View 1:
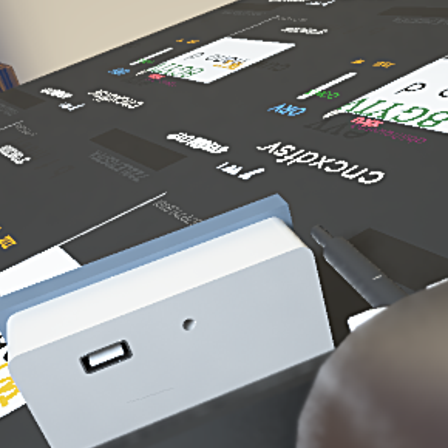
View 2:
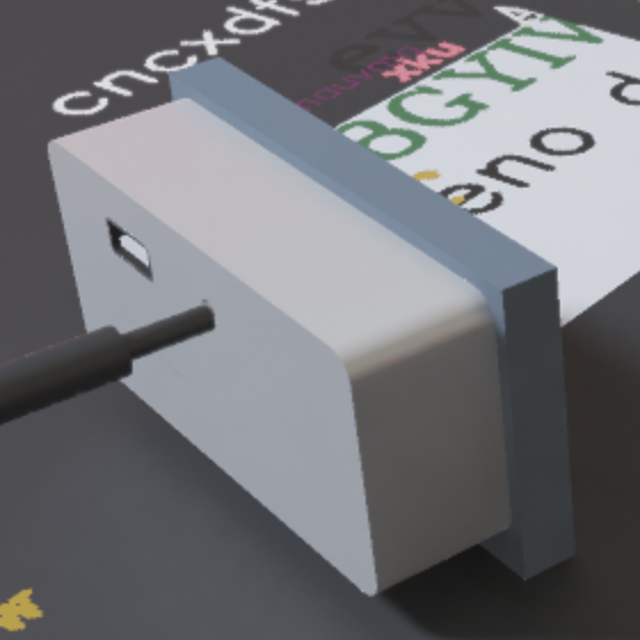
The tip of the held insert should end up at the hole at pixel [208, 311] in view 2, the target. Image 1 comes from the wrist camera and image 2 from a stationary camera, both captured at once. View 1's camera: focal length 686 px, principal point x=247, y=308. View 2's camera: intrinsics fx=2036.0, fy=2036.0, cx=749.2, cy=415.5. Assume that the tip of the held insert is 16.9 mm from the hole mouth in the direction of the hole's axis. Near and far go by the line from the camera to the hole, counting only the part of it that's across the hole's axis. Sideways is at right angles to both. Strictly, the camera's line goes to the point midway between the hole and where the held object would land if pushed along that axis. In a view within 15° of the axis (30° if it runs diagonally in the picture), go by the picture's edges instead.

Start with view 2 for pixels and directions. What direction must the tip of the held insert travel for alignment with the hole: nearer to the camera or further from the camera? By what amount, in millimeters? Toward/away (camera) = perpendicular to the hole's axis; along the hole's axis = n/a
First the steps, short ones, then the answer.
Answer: View 2: tip at x=208, y=317, hole at x=208, y=311
View 1: tip at x=316, y=231, hole at x=189, y=324
Let g be the gap along the axis, d the offset away from view 2's camera, and s the offset downward in view 2
s ≈ 0.8 mm
In view 2 it looks 0.3 mm out along the axis: 0.93 g + 0.35 d = 0.3
In view 1 it looks 38.9 mm across the axis (right is positive): -0.88 d + 0.47 s = 38.9
Solving: g = 16.8 mm, d = -43.8 mm
Answer: further, 43.8 mm
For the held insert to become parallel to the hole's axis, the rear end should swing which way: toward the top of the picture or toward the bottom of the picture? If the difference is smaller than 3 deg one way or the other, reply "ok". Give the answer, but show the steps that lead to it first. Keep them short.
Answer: Tip at x=208, y=317
20 mm back along its center line: x=59, y=372
If it were straight, that would be at x=59, y=375
The difference has a component of 2.2 px toward the top of the picture
At about 8.4 px/mm, that's 2.2 / 8.4 = 0.3 mm
Its rear end leans asin(0.3 / 20) = 1° that way, so its tip points toward the bottom of the picture
Answer: ok
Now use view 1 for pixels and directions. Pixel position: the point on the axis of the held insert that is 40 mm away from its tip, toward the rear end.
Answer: x=391, y=302
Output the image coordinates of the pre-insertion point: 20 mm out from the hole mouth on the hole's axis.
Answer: x=206, y=362
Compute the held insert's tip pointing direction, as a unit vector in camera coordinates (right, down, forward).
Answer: [-0.29, -0.45, 0.84]
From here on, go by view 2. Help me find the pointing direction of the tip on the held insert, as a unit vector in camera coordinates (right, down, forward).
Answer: [0.75, -0.36, 0.56]
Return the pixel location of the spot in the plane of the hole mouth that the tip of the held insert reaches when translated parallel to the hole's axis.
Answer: x=324, y=272
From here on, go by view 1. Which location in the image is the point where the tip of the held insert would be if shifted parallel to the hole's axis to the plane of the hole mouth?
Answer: x=293, y=208
